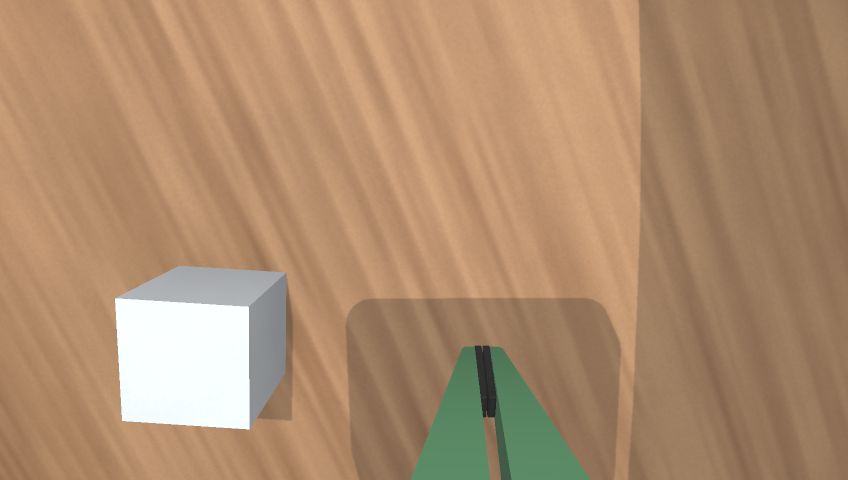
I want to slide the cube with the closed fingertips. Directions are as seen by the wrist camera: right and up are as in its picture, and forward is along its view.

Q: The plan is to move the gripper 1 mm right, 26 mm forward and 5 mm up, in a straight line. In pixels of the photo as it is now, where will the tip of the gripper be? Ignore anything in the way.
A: (473, 314)

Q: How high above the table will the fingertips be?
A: -14 mm

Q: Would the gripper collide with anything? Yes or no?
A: Yes

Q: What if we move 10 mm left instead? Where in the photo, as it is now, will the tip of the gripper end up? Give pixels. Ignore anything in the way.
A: (434, 353)
